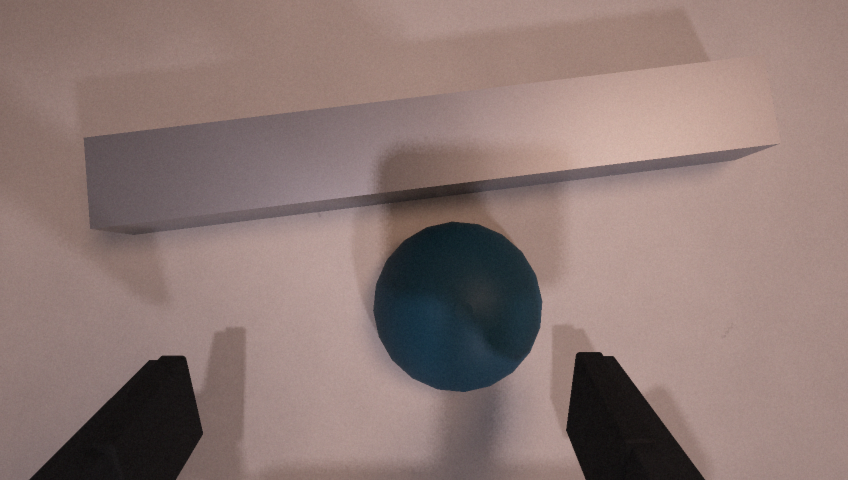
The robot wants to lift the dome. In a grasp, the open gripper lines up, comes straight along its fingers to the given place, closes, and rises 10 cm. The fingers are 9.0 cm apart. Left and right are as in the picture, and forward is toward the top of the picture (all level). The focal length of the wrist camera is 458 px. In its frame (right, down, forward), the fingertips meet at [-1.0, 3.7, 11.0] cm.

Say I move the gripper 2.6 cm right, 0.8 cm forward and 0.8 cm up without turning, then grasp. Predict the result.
The fingers miss it, and close on air.
